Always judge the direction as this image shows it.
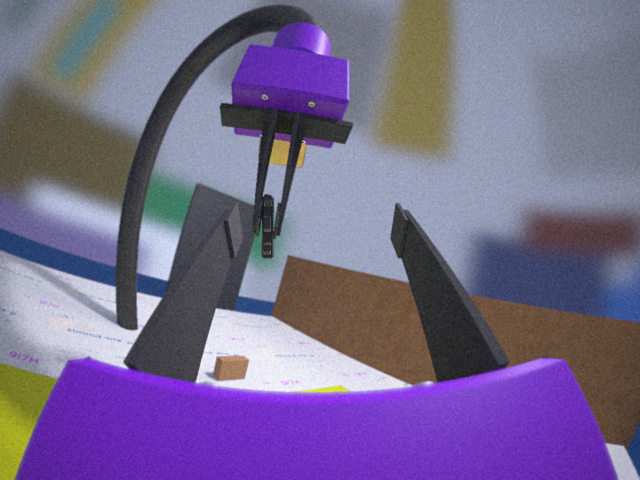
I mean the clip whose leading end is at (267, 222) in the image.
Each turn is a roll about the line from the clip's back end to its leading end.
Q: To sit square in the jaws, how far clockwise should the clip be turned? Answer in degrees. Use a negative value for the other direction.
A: 7
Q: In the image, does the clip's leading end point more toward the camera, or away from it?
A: Toward
